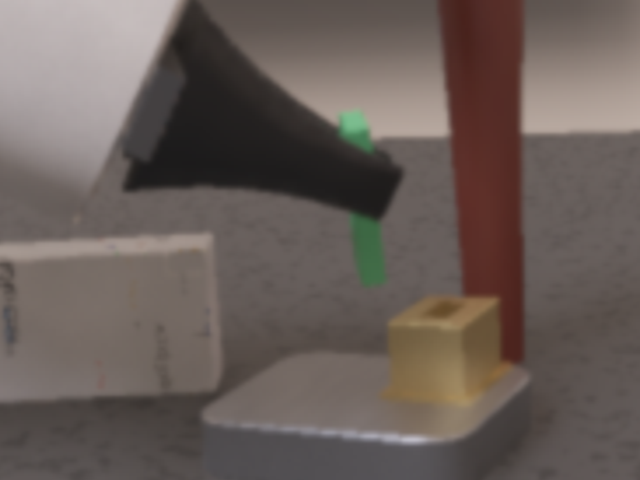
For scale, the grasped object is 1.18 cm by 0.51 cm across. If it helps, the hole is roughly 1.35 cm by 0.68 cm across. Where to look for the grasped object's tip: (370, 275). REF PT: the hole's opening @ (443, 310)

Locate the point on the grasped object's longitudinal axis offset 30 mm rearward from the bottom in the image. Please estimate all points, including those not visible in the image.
(356, 147)

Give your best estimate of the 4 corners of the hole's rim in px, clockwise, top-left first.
(418, 317), (440, 301), (468, 303), (447, 318)

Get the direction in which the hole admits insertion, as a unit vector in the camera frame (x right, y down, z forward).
[0.06, 0.98, 0.17]

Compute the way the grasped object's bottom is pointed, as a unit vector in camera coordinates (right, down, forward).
[0.10, 0.93, 0.36]

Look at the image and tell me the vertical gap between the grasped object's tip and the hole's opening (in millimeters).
9 mm

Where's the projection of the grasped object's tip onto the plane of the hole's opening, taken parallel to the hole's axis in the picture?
(372, 314)

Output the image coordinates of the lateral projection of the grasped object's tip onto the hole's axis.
(441, 270)

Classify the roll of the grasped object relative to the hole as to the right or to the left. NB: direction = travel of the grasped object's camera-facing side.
right

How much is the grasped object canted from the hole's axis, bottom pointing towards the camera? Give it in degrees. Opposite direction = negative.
-11.5

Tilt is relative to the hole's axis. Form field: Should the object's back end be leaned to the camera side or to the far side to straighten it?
The back end should be leaned 11.5° to the far side.

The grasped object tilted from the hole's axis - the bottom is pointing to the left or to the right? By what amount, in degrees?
right, 2.5°

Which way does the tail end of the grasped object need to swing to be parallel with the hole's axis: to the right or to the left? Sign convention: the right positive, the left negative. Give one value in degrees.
2.5

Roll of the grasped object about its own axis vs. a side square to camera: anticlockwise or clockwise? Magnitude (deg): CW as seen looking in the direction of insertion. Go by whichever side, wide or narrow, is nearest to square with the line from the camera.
Hard to tell from this view: probably between 3.0° clockwise and 27.0° anticlockwise. A closer look or another angle would help.

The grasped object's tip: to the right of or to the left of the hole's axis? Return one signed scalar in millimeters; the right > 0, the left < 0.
-16

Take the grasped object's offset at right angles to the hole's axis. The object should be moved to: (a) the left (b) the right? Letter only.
b

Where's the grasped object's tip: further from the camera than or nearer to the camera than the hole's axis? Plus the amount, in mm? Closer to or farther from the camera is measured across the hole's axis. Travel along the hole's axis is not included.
Hard to tell from this view: somewhere between 9 mm nearer and 5 mm further. A closer look or another angle would help.
